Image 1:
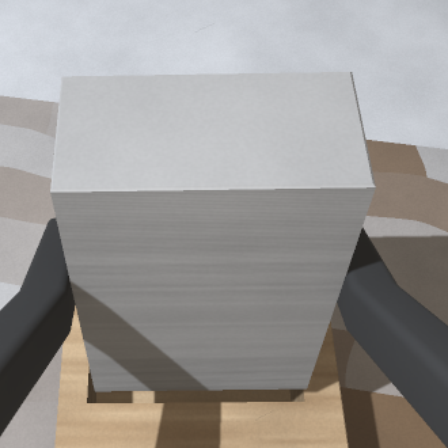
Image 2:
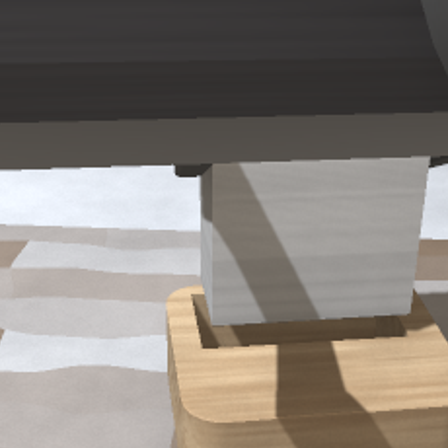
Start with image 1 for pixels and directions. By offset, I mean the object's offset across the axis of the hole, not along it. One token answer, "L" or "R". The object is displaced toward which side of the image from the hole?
R
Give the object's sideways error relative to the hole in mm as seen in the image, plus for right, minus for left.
+1.3 mm
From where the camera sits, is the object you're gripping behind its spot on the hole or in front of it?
In front
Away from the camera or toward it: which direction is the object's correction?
Away from the camera.
